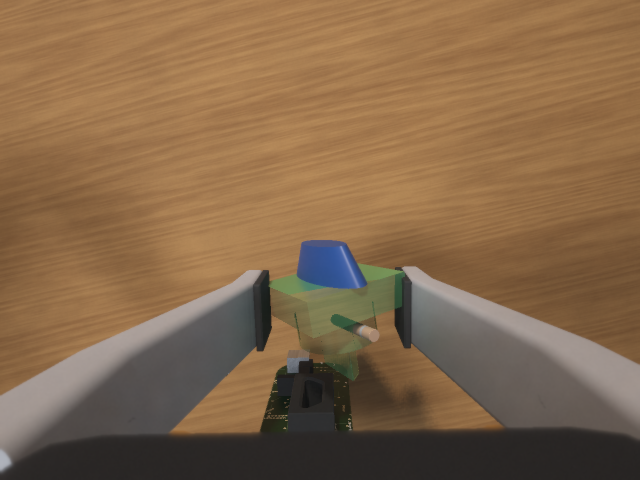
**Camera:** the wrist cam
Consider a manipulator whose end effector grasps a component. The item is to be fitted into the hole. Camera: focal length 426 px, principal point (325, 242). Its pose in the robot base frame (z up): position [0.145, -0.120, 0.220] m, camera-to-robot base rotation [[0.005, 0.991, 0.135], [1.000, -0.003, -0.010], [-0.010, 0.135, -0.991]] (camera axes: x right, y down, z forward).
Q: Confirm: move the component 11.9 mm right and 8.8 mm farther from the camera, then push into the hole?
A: Not yet. That move goes the wrong way. Swing the component's rear end 8 degrees right, pivoting on its tip. Twist it 29 degrees clockwise, as seen from its rear end. Move the component 11.9 mm left and 8.8 mm farther from the camera. Then guide it straight in.
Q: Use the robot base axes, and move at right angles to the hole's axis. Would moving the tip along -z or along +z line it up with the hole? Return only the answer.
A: -z
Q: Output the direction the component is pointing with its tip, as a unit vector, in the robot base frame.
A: [0.99, 0.16, -0.02]
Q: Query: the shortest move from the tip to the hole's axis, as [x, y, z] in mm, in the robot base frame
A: [0.2, -12.0, -8.6]
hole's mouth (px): (312, 391)
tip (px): (343, 369)
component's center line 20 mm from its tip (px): (335, 317)
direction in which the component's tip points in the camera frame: [0.16, 0.98, 0.15]
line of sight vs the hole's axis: 63 degrees
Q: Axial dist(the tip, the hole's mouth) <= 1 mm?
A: no
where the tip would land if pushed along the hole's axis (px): (344, 401)
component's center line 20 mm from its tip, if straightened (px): (342, 316)
